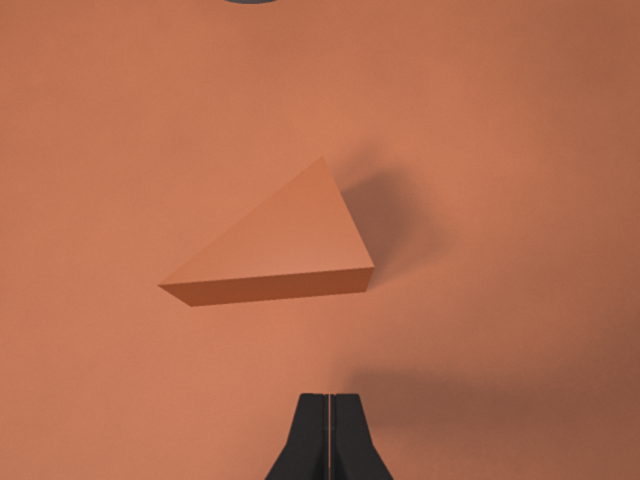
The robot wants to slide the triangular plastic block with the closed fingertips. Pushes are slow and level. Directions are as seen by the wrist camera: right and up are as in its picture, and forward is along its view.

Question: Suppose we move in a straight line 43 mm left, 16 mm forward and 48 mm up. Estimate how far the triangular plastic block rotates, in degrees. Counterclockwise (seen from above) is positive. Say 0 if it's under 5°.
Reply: -33
